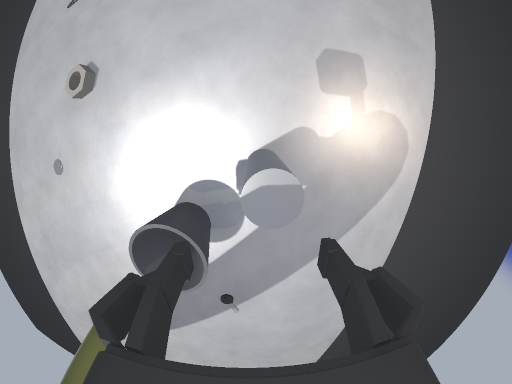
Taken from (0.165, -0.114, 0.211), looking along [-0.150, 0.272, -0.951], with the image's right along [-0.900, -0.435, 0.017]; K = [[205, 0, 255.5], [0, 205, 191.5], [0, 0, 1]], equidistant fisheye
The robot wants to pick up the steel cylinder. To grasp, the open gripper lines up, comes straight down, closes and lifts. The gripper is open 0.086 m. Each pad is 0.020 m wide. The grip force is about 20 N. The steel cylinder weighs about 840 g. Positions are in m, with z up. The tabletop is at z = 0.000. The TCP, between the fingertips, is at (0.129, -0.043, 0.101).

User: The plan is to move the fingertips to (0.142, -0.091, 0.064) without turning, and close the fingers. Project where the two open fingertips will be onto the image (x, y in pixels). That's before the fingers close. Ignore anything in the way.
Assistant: (209, 172) and (323, 170)

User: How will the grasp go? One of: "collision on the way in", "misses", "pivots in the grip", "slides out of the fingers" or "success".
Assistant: success
